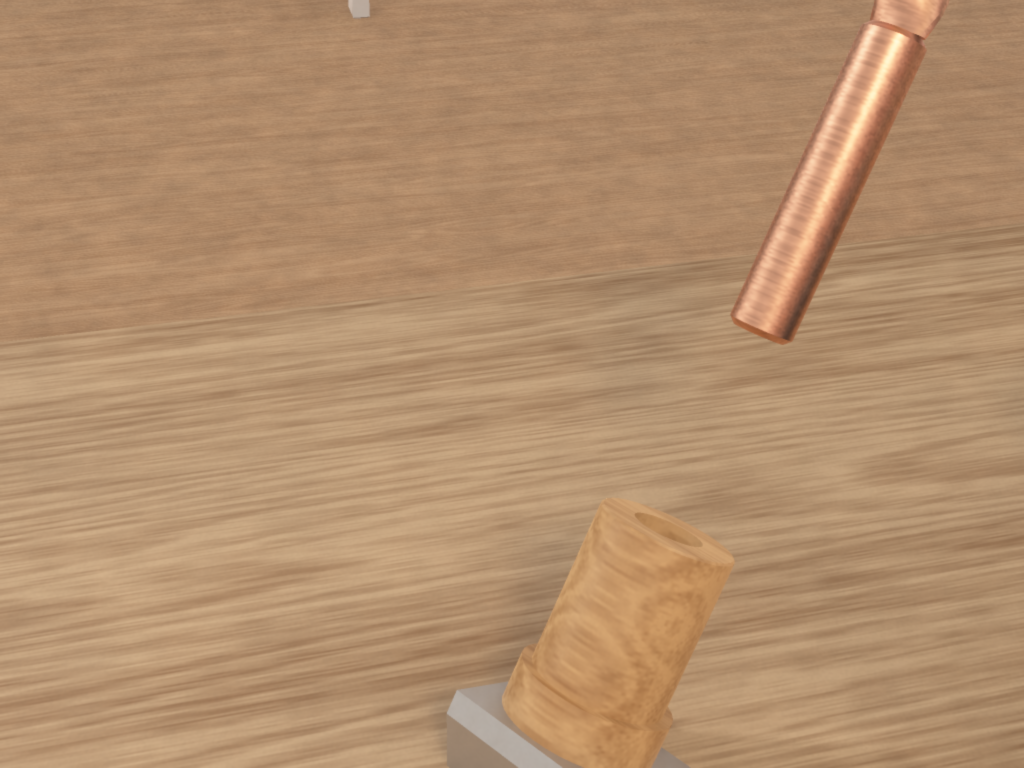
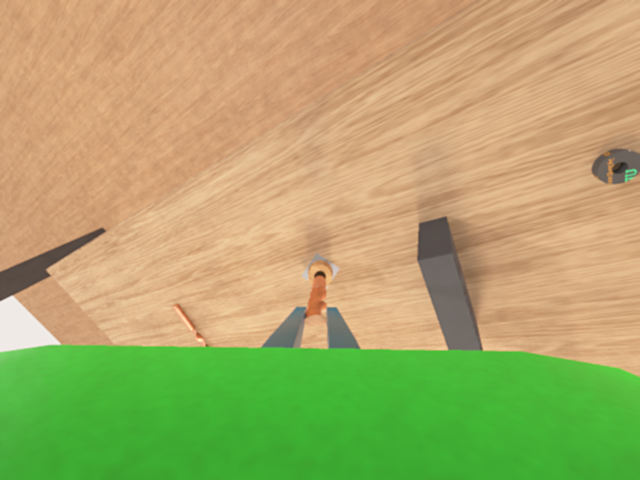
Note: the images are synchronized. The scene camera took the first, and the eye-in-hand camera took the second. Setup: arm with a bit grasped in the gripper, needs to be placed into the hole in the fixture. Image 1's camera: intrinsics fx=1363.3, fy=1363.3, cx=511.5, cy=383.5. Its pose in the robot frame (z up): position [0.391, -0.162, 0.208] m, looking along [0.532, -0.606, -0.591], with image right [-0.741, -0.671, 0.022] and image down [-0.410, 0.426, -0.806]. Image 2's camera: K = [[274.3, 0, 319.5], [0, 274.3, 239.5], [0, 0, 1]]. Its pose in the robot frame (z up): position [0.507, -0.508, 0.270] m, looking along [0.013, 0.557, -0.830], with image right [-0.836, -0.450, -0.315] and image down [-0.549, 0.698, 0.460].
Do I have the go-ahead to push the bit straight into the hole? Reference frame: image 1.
Yes. It's lined up and straight, so guide it straight in.
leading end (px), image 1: [758, 334]
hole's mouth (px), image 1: [668, 529]
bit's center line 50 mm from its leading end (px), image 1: [882, 62]
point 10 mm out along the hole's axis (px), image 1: [691, 479]
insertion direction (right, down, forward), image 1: [-0.39, 0.91, 0.16]
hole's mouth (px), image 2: [320, 276]
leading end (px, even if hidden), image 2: [319, 282]
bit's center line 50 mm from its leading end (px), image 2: [318, 292]
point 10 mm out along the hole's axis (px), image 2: [319, 277]
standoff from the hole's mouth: 3.82 cm
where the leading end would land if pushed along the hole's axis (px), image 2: [320, 276]
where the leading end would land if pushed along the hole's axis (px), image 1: [668, 529]
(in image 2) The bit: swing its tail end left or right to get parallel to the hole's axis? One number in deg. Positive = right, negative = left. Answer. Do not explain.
0
